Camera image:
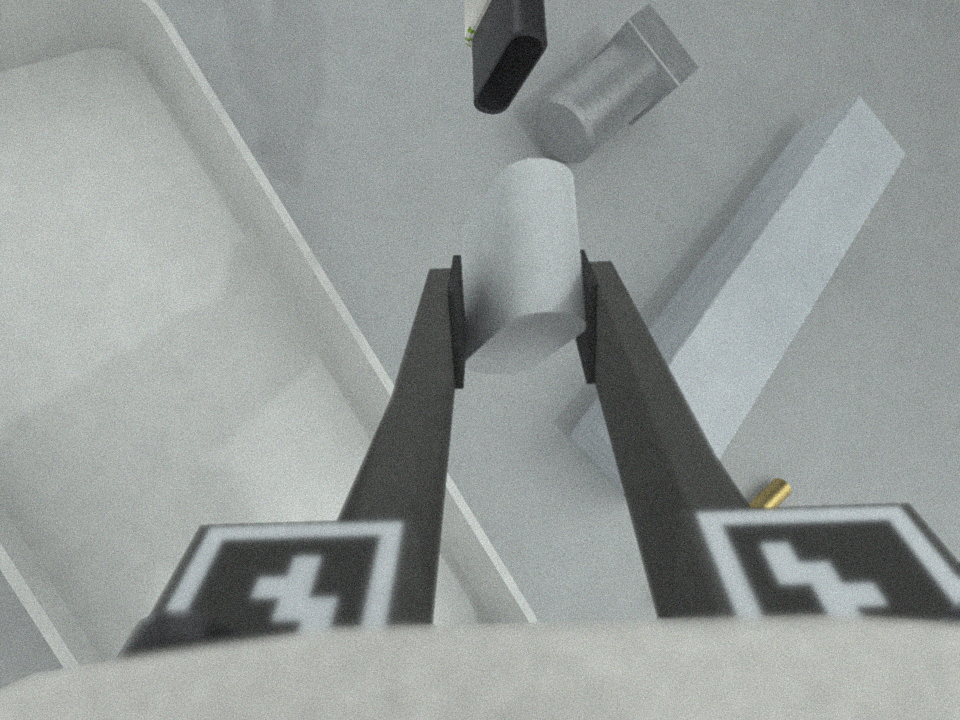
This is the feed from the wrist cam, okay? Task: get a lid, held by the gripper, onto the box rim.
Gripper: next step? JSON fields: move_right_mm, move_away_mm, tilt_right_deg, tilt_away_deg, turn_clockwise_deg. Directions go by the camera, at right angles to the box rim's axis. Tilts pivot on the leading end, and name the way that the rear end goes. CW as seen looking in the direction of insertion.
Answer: {"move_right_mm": 0.1, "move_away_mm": 0.0, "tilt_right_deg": 0, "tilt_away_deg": 0, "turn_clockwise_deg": 0}

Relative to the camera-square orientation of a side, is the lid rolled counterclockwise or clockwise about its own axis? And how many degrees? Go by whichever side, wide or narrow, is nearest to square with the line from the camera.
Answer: Clockwise, 27 degrees

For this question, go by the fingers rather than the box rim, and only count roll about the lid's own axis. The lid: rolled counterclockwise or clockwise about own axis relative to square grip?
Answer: Clockwise
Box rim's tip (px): (508, 75)
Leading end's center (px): (514, 205)
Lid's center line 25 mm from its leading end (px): (521, 335)
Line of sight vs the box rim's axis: 48 degrees
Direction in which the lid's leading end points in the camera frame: [-0.03, -0.94, 0.35]
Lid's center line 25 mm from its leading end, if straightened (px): (521, 335)
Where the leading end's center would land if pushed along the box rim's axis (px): (508, 75)
